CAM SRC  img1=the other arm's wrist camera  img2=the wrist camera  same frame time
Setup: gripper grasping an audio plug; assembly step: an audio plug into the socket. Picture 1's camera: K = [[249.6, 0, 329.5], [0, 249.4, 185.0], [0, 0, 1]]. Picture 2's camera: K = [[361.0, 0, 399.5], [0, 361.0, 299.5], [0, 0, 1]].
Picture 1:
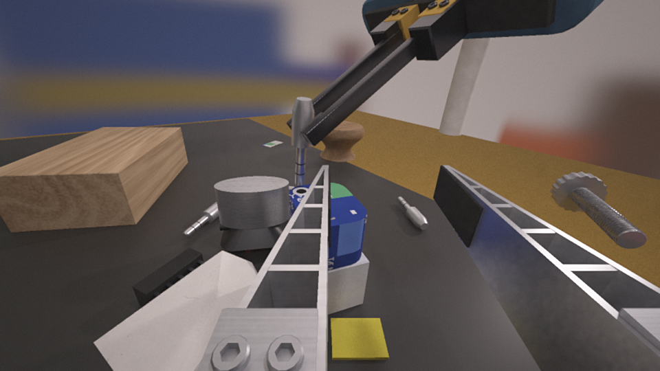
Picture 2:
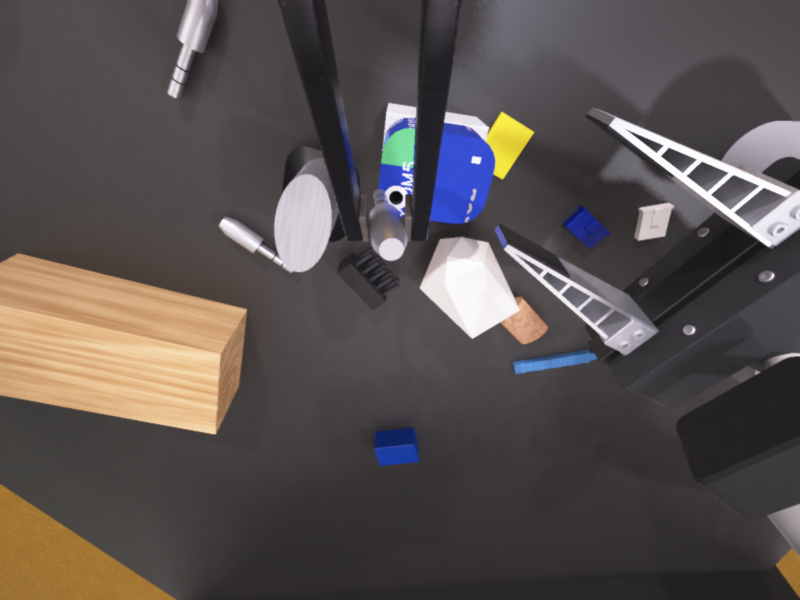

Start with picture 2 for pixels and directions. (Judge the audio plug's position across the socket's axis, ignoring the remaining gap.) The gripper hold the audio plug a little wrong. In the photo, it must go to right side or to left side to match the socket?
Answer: Right side

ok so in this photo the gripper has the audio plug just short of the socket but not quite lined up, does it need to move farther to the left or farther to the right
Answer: farther to the right

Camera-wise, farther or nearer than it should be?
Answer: Nearer

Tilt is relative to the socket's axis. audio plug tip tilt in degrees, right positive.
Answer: -6.6
